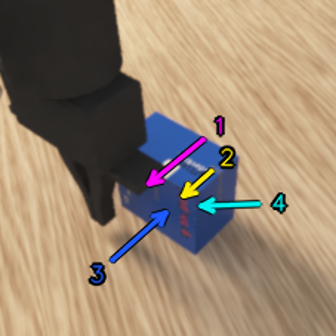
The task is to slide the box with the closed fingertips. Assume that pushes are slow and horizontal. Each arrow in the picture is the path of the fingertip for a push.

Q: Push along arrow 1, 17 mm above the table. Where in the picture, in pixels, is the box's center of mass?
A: (175, 183)

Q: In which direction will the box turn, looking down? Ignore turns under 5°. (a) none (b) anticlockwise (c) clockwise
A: b
